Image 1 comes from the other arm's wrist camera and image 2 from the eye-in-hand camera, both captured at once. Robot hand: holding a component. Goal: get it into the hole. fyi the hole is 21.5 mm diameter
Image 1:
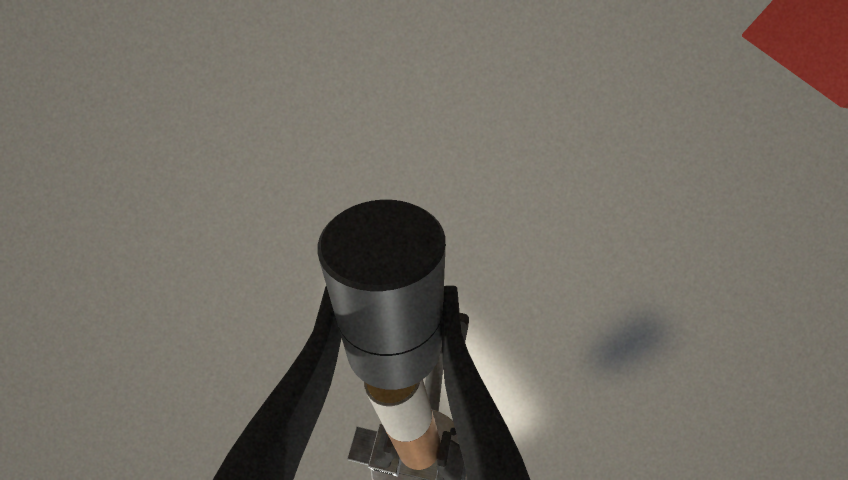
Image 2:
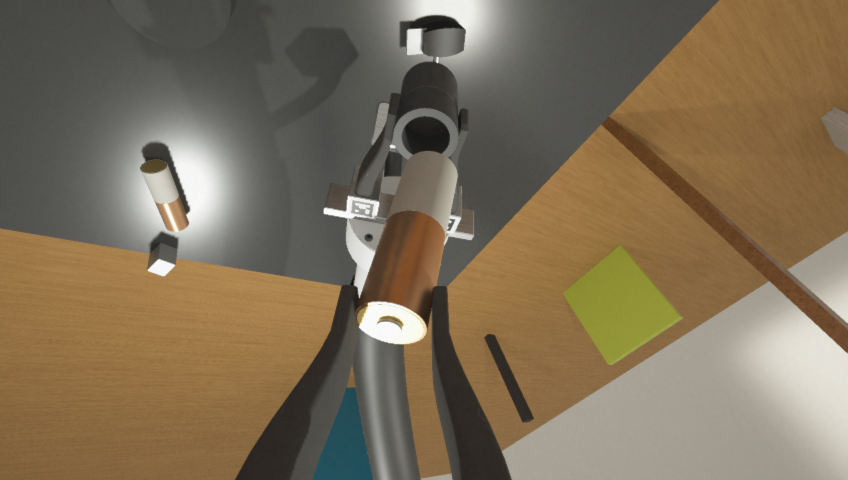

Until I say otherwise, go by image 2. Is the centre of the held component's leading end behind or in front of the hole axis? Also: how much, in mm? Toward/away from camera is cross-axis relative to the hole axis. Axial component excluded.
in front, 2.8 mm
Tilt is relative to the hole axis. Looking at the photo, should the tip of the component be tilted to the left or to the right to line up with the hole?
To the left.
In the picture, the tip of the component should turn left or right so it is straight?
left
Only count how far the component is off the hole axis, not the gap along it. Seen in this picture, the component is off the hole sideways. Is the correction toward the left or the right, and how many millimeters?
Toward the left, 3.1 mm
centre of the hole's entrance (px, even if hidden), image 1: (394, 344)
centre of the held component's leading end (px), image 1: (392, 377)
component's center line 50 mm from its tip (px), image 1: (413, 430)
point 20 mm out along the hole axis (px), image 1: (397, 375)
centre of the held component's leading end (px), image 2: (430, 173)
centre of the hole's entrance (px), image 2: (425, 138)
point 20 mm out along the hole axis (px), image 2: (423, 165)
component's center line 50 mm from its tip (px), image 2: (404, 270)
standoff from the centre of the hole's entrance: 28.5 mm
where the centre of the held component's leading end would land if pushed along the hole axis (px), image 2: (433, 133)
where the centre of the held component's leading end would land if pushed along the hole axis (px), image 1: (386, 335)
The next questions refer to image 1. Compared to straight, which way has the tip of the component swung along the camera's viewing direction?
Away from the camera
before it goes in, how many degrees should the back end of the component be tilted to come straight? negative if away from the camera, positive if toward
-2.2°
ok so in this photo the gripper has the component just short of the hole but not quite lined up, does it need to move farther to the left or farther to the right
farther to the right
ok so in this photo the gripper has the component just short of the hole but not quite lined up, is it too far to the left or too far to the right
too far to the left
